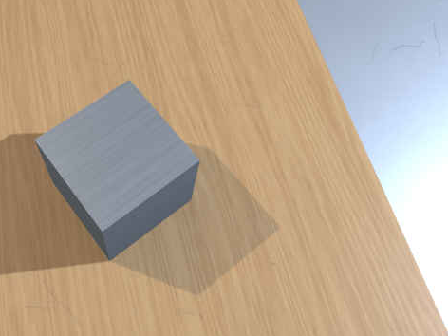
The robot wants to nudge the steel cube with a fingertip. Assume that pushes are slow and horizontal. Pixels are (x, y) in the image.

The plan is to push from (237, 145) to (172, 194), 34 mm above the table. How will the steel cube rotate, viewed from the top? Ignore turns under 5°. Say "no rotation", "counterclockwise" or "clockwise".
clockwise
